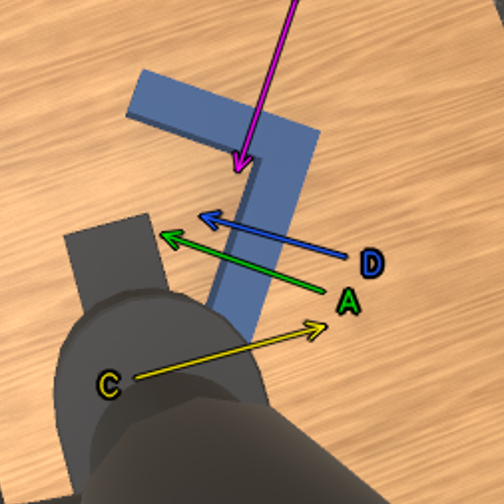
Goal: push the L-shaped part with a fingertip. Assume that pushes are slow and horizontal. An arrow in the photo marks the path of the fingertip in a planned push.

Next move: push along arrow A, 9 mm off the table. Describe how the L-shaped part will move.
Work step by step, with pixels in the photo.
The push goes from (323, 291) to (163, 234).
In the photo, it goes mostly left.
The center of mass is at (234, 191).
The push's line passes below the center of mass.
Pushing left, below the center of mass, turns it clockwise.
Answer: It slides, and turns clockwise by about 45° (seen from above).
